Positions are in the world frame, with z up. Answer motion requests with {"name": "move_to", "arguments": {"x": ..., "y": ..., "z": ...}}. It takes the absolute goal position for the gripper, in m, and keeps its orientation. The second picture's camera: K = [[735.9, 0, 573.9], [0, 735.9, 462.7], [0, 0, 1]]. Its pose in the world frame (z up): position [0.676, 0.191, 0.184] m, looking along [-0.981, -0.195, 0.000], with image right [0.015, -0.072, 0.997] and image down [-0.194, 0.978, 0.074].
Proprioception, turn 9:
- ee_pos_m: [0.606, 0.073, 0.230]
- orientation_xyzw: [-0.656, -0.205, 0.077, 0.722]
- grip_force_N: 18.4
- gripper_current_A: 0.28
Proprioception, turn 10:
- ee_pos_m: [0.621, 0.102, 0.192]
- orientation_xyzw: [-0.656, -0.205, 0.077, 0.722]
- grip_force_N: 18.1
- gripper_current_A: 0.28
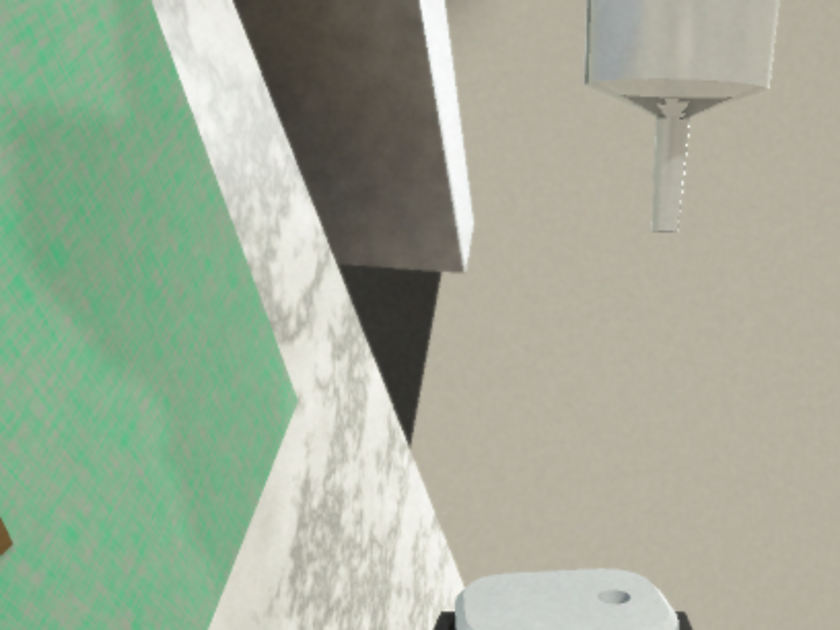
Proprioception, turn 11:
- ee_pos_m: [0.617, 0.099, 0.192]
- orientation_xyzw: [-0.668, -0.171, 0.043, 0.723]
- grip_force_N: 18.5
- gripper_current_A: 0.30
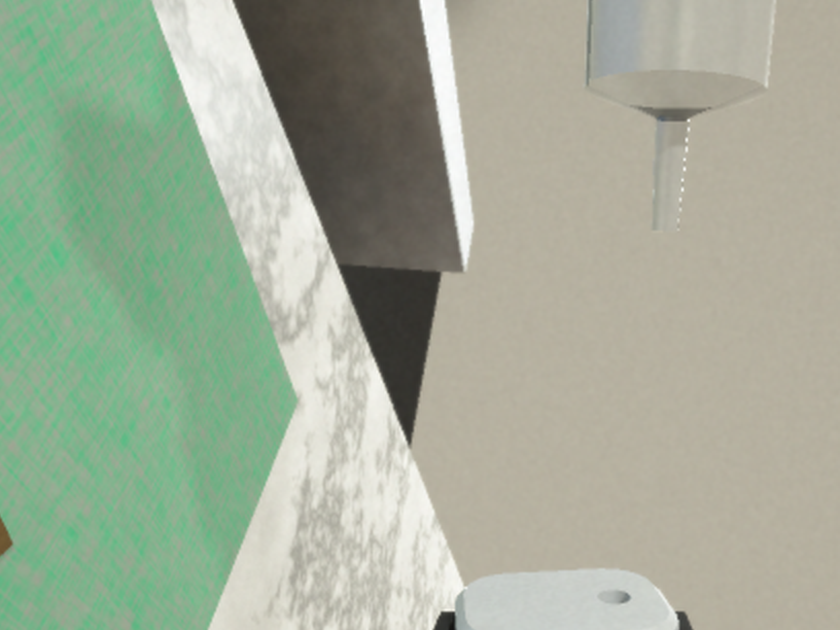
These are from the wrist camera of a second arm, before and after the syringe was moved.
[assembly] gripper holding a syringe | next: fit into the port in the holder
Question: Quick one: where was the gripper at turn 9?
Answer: [0.606, 0.073, 0.230]
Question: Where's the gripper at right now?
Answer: [0.617, 0.099, 0.192]
